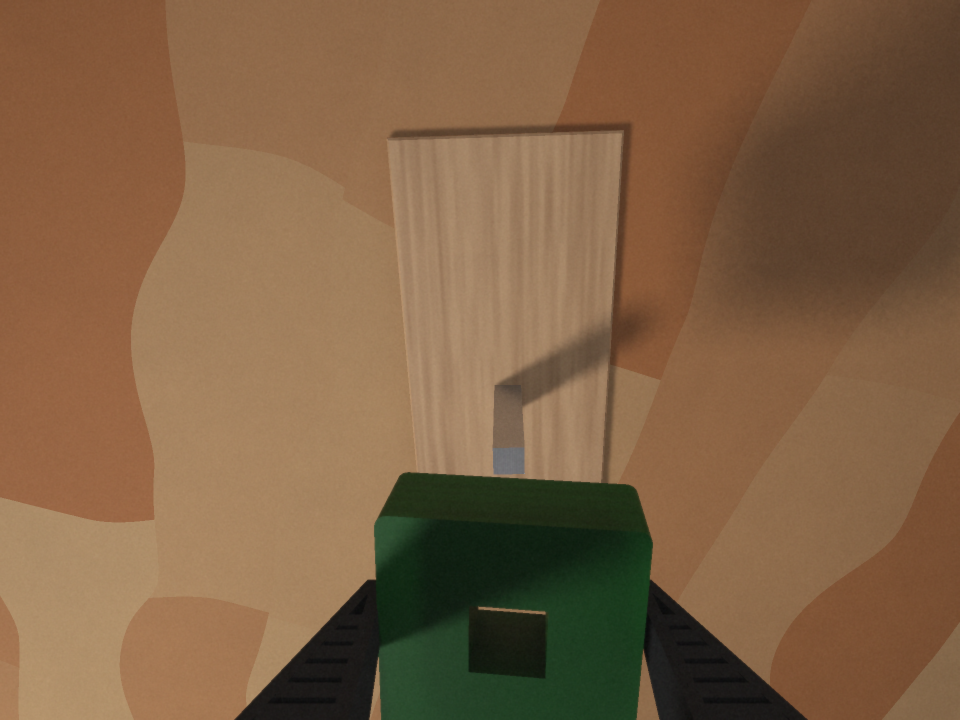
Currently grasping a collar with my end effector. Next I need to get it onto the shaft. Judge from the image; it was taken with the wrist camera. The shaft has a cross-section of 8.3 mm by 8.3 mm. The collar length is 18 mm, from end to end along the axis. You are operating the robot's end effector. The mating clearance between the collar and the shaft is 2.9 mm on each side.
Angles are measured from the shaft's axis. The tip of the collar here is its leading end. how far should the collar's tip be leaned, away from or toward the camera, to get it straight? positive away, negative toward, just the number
-10°

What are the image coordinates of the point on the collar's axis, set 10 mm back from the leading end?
(510, 614)

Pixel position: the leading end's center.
(512, 582)

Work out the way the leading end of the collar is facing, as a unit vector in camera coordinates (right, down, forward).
[0.10, -0.26, 0.96]

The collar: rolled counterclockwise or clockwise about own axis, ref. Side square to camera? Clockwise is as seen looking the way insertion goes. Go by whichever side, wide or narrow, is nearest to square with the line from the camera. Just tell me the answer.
counterclockwise

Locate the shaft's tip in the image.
(508, 461)

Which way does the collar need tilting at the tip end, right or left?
Left

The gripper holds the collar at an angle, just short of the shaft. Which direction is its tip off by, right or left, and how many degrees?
Right, 4 degrees

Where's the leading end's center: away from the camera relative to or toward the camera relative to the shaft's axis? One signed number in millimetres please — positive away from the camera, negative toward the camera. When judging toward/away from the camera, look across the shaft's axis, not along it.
3

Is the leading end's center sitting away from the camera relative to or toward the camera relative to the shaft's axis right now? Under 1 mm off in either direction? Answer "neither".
away

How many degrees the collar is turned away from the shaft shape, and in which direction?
2° clockwise

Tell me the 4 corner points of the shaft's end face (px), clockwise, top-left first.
(492, 447), (524, 447), (524, 474), (493, 474)

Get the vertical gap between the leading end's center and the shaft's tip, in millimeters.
40

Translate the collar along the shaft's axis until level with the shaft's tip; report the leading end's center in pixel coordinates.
(510, 470)

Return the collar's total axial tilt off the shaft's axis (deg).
11
